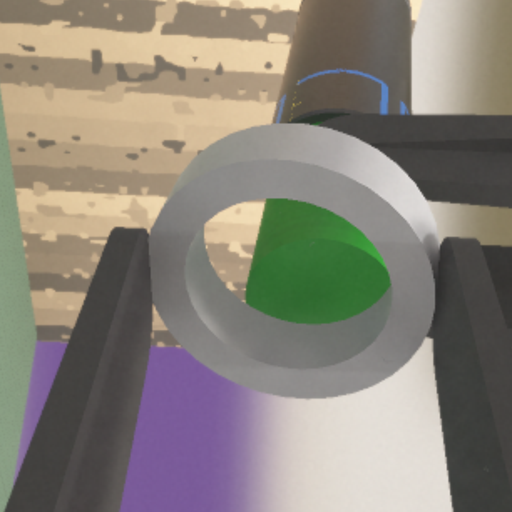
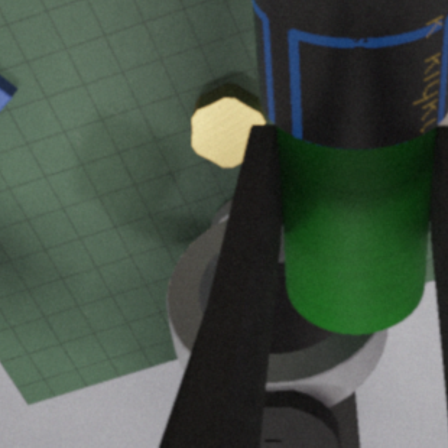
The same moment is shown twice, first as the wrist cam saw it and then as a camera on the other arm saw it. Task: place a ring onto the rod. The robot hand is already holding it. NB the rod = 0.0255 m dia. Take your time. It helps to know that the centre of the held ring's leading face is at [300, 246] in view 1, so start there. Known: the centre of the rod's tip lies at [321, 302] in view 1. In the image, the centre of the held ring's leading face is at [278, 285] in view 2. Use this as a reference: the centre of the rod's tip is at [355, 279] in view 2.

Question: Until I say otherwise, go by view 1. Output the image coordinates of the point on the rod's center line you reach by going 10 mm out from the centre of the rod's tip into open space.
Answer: [316, 341]
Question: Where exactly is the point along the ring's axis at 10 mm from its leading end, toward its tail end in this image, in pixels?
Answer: [288, 284]
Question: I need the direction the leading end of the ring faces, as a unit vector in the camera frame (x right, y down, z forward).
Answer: [0.19, -0.53, 0.83]
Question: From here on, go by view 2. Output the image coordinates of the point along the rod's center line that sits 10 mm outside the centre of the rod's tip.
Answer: [355, 317]
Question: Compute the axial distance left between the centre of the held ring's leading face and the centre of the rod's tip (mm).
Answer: 5 mm
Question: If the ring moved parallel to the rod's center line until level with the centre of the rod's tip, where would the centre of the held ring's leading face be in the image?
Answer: [277, 265]
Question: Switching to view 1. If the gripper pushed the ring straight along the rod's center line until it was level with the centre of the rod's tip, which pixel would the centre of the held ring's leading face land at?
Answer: [303, 227]
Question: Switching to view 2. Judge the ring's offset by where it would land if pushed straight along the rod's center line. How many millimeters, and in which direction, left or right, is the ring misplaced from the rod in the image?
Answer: 14 mm, left
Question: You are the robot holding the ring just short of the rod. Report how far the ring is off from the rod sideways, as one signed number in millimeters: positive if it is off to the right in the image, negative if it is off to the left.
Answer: -14 mm
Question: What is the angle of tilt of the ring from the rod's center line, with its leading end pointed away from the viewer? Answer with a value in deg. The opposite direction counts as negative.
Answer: -5
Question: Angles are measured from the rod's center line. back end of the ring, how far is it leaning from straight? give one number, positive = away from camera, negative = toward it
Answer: +5°
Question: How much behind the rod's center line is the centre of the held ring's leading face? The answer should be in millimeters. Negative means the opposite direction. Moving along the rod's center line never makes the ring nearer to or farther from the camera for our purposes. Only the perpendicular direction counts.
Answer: 4
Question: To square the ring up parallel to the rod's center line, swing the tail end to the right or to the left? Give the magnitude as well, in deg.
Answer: 0°
